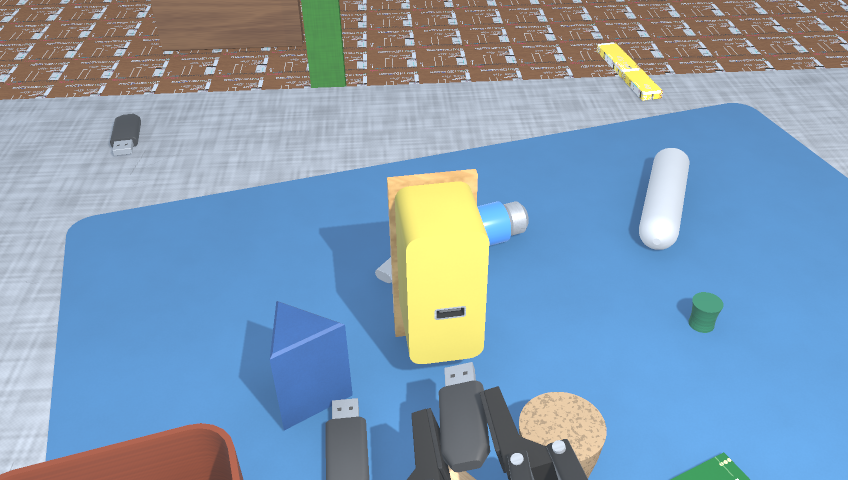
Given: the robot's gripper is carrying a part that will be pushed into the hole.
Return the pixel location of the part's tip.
[459, 368]

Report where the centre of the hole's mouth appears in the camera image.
[450, 313]

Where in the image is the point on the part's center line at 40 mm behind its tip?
[465, 445]

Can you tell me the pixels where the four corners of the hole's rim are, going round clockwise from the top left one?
[436, 310], [464, 307], [464, 315], [436, 318]

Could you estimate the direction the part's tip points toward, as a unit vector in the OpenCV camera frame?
[-0.02, -0.59, 0.81]

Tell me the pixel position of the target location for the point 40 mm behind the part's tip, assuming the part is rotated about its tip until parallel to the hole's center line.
[479, 447]

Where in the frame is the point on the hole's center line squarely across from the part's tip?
[462, 358]

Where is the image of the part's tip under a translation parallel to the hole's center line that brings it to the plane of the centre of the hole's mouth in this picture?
[448, 322]

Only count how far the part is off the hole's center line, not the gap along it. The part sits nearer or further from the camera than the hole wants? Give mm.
Further, 6 mm.

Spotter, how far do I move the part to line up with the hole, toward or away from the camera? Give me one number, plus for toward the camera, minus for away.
+6 mm

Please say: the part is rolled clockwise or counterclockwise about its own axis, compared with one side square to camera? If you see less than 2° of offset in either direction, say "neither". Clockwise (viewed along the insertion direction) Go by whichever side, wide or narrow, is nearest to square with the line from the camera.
Counterclockwise

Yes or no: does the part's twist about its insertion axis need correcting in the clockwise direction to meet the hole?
Yes

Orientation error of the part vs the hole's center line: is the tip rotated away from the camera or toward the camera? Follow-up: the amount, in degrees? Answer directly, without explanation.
Away, 4°

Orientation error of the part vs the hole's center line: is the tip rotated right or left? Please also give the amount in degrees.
Right, 7°
